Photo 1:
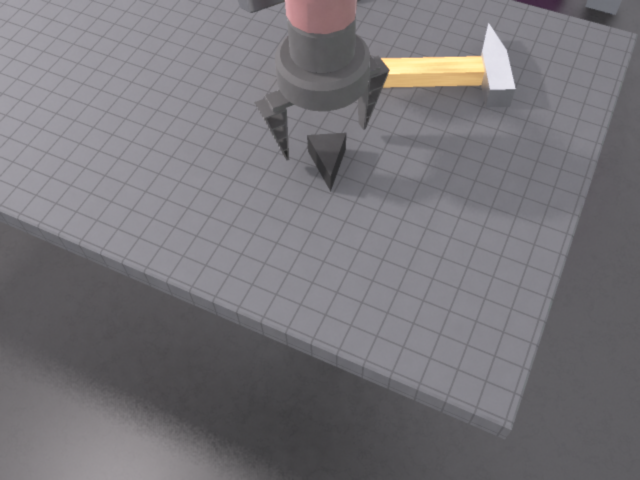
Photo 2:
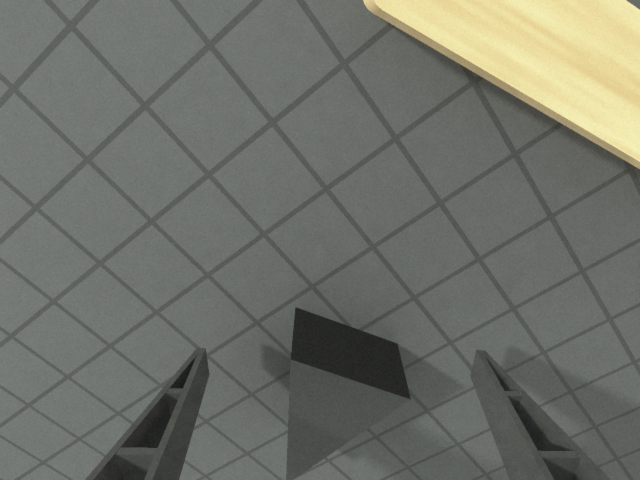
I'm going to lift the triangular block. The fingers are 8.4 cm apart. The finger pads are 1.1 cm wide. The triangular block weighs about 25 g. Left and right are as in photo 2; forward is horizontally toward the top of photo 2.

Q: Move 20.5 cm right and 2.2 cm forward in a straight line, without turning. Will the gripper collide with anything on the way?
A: Yes.
